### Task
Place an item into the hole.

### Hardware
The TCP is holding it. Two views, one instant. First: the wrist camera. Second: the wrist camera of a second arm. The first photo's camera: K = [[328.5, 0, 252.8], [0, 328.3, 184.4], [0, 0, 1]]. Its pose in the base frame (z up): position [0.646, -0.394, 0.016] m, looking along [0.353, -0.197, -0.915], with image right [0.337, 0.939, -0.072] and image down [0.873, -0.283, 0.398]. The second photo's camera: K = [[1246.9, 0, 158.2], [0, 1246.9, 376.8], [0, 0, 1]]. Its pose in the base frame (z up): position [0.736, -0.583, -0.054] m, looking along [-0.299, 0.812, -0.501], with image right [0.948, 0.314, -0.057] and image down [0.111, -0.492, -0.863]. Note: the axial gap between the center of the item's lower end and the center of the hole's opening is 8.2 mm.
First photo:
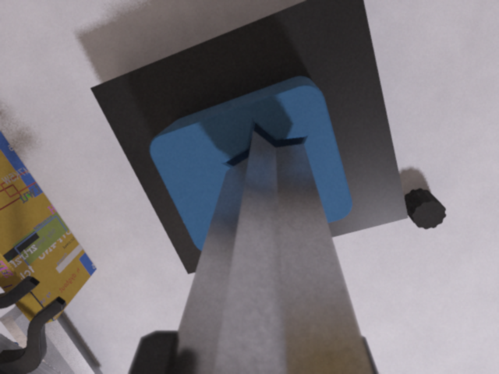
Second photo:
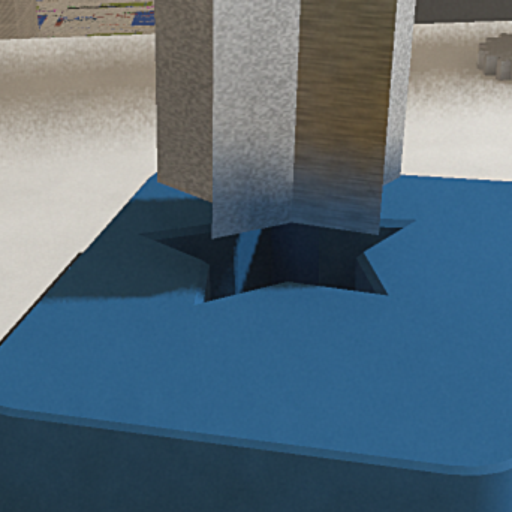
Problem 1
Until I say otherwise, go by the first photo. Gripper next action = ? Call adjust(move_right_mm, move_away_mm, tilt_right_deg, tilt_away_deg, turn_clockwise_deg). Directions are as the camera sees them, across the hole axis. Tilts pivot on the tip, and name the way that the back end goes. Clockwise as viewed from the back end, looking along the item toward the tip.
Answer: adjust(-0.5, -0.2, -2, -2, 2)
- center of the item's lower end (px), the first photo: (268, 169)
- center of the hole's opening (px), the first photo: (268, 162)
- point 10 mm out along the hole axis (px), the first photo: (267, 170)
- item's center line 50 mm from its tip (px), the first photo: (268, 230)
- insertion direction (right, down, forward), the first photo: [0.07, -0.40, 0.91]
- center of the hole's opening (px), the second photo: (280, 245)
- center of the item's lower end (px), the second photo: (283, 193)
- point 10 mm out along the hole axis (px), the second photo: (280, 183)
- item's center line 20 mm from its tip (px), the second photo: (288, 59)
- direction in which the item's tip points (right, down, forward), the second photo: [0.02, 0.87, 0.50]
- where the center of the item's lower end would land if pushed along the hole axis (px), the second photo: (283, 244)
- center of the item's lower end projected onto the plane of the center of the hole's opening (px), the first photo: (269, 163)
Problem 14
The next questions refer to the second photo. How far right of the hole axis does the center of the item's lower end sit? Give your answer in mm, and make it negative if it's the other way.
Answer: +0.5
